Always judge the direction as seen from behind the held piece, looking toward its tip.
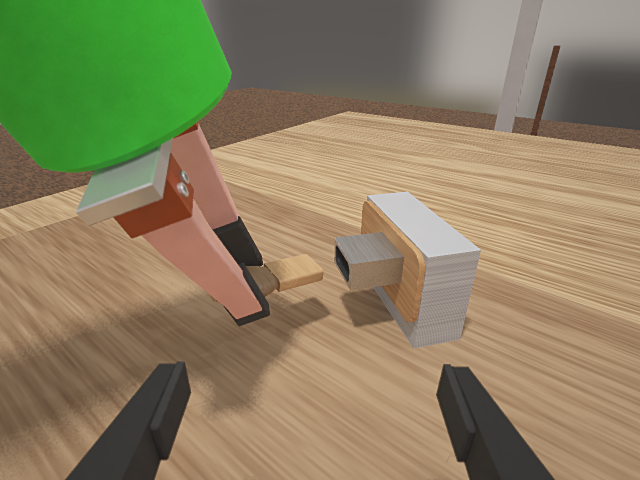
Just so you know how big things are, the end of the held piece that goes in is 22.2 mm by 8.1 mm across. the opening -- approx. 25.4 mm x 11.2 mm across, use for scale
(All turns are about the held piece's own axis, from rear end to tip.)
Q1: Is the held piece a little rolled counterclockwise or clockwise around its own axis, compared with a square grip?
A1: counterclockwise
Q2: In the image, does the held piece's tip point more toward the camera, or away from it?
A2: away
